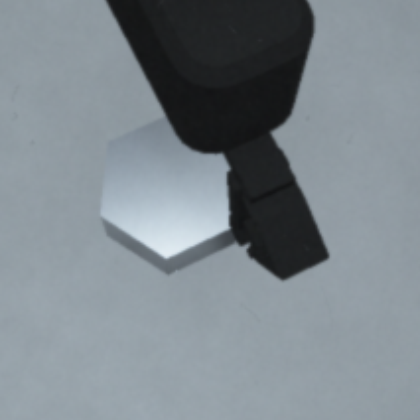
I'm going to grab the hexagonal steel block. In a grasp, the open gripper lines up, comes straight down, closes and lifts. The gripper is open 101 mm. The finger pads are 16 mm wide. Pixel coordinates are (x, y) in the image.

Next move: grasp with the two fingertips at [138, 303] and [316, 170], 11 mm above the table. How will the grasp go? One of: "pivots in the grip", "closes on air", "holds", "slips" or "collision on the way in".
slips
